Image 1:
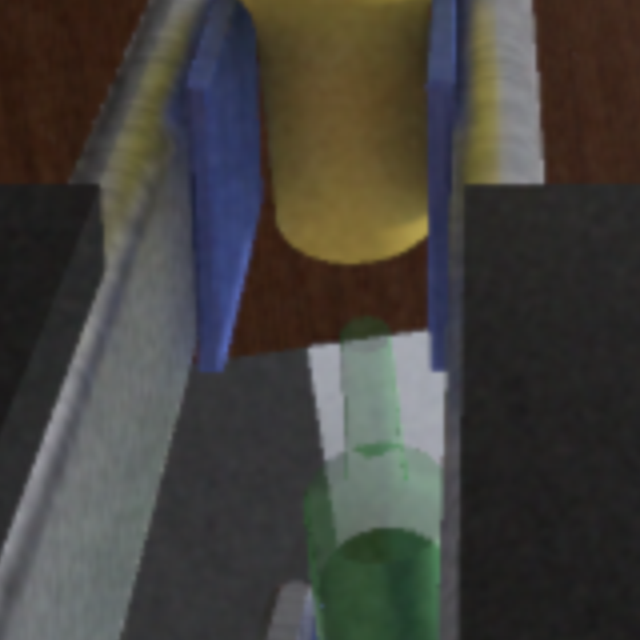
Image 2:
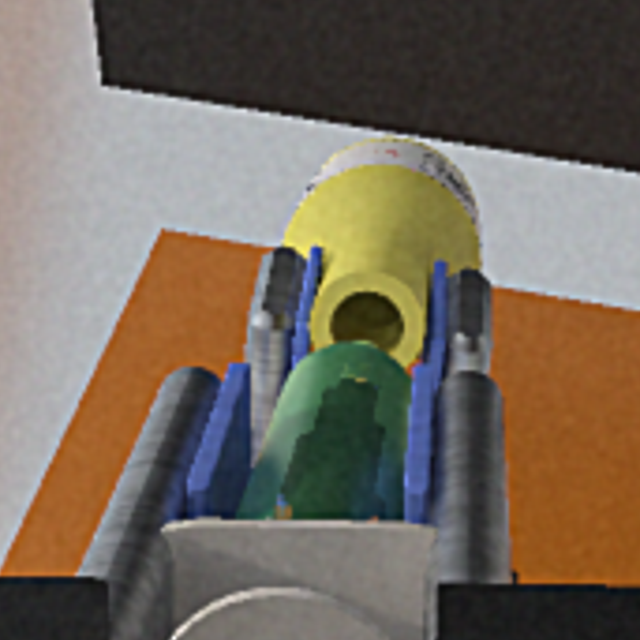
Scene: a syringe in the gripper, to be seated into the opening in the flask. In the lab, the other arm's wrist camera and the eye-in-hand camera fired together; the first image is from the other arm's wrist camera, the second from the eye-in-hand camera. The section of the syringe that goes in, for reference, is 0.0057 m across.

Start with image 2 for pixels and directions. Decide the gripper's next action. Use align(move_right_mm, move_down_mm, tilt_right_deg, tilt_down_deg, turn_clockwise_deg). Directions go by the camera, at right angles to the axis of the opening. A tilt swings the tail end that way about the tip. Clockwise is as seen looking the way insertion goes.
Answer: align(-0.2, -0.4, 0, 0, 0)
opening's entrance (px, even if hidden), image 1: (357, 206)
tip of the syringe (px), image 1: (365, 334)
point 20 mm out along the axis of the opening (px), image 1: (371, 373)
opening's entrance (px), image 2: (366, 327)
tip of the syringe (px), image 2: (361, 359)
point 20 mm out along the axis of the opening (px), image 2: (357, 367)
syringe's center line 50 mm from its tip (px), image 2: (330, 496)
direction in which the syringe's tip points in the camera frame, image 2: [0.00, -0.22, 0.98]
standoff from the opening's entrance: 14.8 mm
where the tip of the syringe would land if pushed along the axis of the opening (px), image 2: (368, 330)
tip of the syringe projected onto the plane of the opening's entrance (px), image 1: (355, 209)
